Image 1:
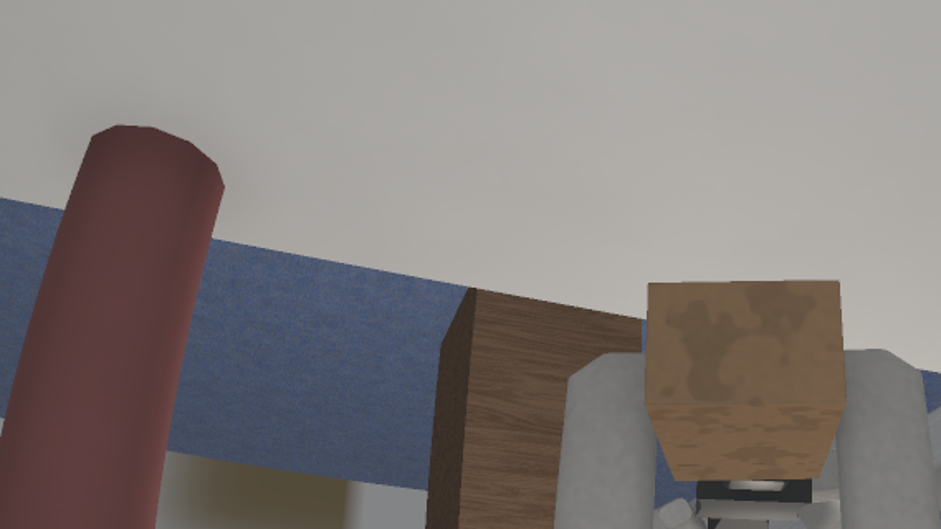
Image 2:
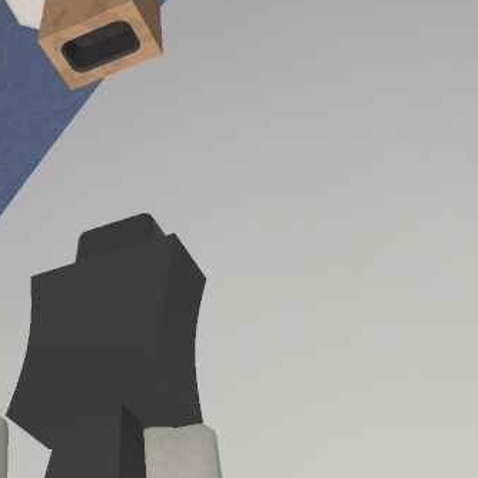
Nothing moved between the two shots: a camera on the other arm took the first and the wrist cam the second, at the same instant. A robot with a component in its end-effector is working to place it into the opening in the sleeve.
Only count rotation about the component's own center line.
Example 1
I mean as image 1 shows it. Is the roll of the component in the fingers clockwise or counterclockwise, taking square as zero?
Clockwise
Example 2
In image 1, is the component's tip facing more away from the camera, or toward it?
Toward
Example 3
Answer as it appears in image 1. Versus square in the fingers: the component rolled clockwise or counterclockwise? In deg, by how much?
Clockwise, 31 deg
